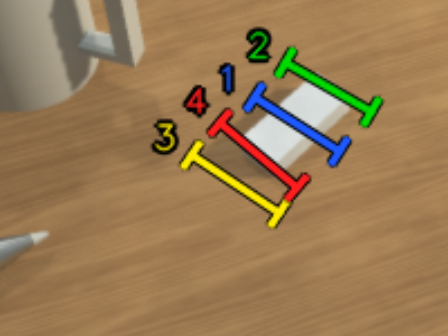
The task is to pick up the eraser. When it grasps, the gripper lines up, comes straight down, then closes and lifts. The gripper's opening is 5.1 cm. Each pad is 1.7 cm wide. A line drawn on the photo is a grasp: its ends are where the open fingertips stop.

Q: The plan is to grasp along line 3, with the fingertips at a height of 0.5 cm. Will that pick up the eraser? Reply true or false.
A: false
